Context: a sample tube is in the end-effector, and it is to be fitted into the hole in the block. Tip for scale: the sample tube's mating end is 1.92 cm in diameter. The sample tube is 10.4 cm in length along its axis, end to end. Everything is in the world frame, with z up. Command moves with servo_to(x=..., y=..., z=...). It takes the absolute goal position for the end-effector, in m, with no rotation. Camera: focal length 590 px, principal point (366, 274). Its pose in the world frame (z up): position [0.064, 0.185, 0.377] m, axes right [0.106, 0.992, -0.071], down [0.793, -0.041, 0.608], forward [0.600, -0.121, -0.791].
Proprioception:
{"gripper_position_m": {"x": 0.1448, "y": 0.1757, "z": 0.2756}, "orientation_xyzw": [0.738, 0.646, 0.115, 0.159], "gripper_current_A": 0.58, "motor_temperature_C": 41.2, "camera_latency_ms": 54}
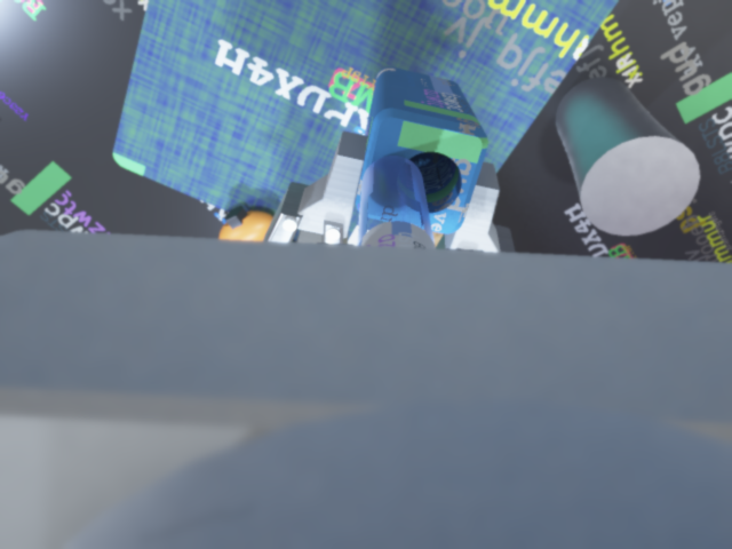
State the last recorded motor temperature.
41.2 C
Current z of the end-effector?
0.2756 m
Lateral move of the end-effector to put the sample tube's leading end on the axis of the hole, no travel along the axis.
servo_to(x=0.1456, y=0.1873, z=0.2751)
